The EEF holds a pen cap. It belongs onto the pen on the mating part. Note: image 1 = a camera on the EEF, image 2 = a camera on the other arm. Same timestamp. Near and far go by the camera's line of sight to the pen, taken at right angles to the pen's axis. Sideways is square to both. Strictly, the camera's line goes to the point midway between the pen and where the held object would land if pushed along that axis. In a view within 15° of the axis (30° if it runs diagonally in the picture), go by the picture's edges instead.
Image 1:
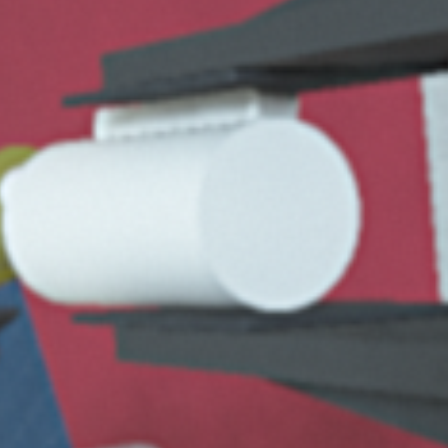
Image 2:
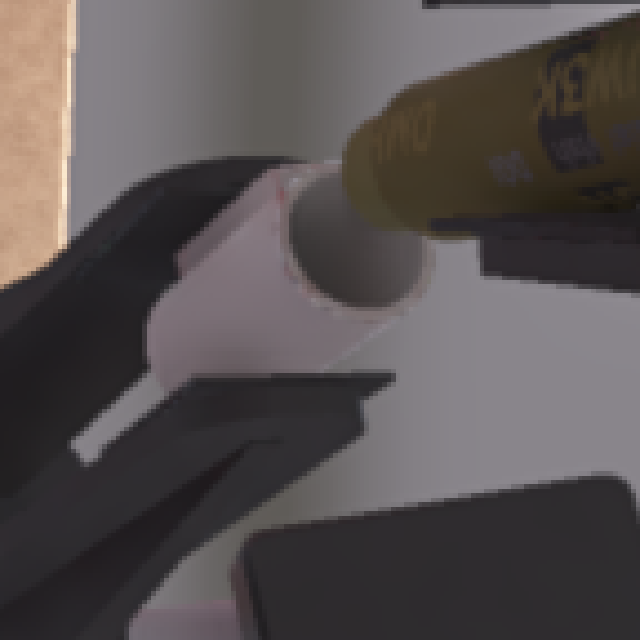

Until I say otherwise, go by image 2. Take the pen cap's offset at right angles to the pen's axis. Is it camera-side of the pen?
Yes.

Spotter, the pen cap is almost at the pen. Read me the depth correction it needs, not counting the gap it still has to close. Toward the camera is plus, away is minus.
-1 mm

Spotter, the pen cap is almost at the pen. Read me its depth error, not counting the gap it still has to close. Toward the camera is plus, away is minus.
+1 mm

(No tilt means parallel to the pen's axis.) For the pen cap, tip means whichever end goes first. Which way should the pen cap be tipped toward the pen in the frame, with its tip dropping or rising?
dropping

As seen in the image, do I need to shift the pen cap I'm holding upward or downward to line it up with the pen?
upward

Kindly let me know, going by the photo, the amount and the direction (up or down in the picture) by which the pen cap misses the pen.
Down, 5 mm
